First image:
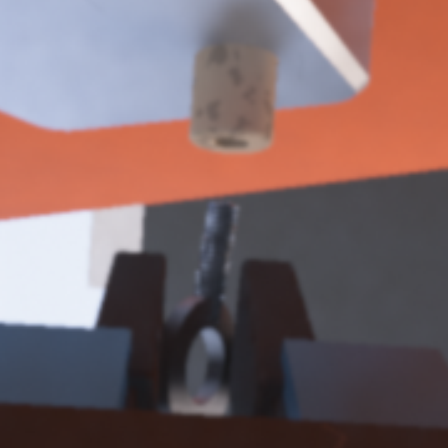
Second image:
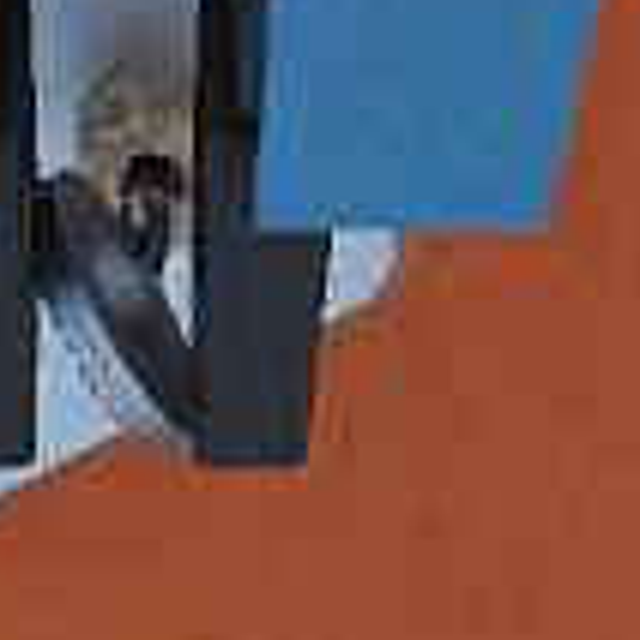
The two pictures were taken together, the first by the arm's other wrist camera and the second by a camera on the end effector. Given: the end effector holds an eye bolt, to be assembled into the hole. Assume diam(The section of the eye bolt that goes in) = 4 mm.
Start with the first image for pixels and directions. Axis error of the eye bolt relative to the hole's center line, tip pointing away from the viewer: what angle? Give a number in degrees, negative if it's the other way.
+7
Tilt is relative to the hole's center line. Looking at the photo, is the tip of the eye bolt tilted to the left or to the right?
To the right.
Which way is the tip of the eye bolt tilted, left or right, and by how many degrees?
Right, 6 degrees
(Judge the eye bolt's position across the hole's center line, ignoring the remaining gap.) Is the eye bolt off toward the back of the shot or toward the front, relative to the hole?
Toward the front
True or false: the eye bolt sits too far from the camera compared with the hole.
False
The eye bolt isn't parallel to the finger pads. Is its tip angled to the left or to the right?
right
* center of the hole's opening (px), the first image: (230,143)
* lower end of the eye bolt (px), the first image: (224,205)
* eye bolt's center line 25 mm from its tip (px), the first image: (191,400)
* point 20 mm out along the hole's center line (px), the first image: (220,299)
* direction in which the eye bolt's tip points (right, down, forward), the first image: [0.16, -0.98, 0.08]
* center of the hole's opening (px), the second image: (152,184)
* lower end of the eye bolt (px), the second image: (148,215)
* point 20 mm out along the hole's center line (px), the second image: (157,304)
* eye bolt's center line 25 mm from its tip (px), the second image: (106,336)
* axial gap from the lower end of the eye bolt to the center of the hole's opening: 0.0081 m
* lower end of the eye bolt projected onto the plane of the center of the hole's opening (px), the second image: (146,170)
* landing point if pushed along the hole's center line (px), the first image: (228,141)
